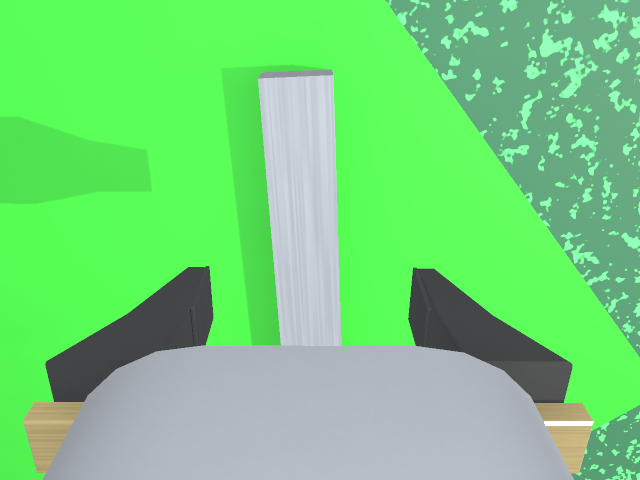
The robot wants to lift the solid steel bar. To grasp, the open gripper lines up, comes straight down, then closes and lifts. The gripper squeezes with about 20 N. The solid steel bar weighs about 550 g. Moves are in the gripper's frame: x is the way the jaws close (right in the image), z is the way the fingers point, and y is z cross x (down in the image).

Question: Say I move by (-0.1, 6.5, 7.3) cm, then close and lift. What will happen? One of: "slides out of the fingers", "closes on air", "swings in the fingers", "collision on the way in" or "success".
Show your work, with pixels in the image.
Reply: Open fingertips: (246, 335) and (371, 336)
Their height above the table: 2.0 cm
Way in: clear.
Between the pads: nothing. They close 0.5 cm short of it.
Answer: closes on air
